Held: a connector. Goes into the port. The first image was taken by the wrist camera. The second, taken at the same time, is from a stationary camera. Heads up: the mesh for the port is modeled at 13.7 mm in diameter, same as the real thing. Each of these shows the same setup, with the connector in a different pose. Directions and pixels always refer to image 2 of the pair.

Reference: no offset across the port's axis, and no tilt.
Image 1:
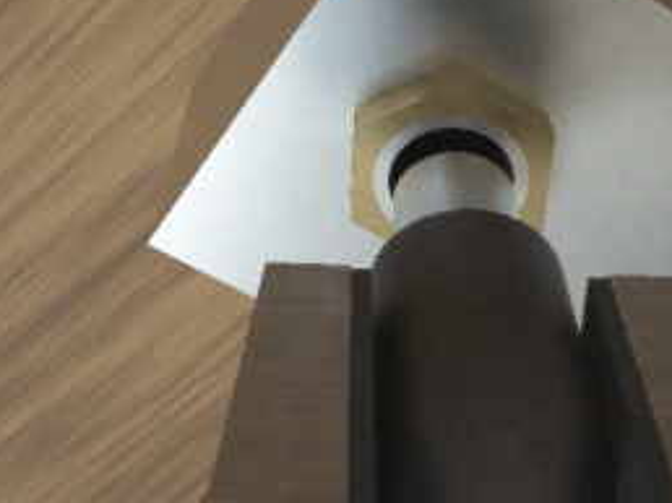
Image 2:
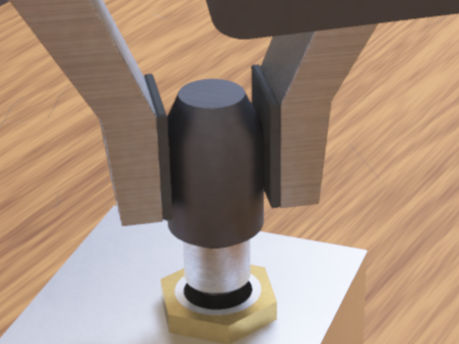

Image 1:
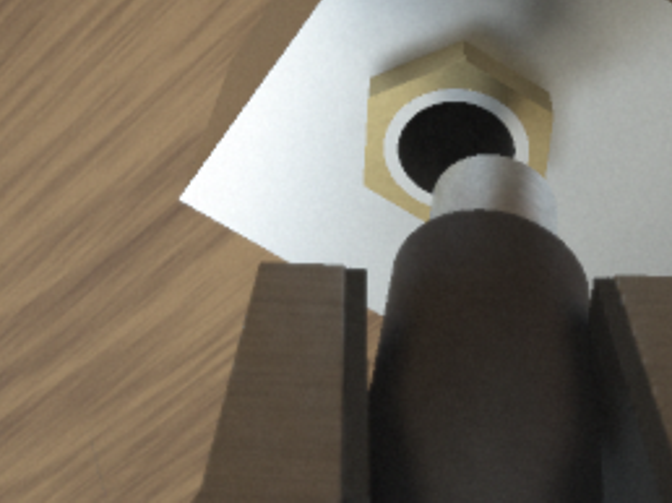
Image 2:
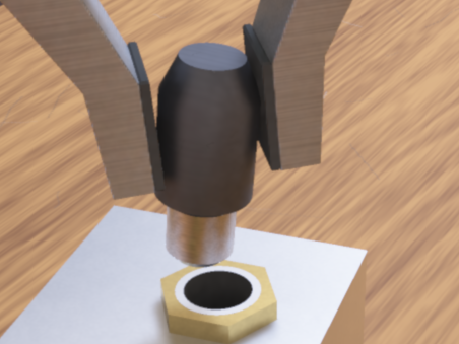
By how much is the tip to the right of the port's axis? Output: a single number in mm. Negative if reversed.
-3.4
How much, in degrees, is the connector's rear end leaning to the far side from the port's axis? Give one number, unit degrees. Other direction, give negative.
1
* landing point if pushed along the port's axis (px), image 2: [200, 298]
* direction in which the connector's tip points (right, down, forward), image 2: [-0.12, 0.84, 0.53]

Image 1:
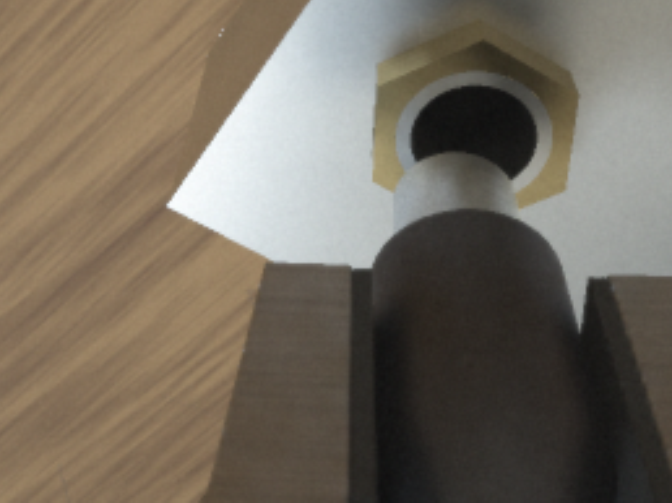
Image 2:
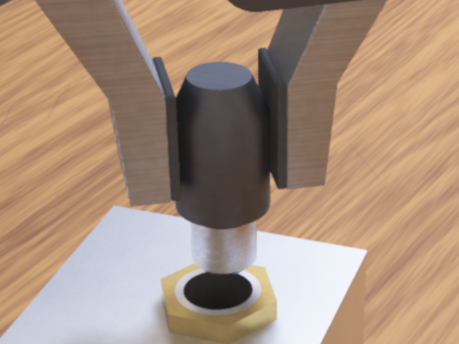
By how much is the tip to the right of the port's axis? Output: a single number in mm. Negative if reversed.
1.5
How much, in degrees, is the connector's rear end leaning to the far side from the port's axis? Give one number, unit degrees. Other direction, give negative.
0
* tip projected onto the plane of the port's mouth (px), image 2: [225, 275]
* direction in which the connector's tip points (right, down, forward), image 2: [-0.03, 0.84, 0.55]
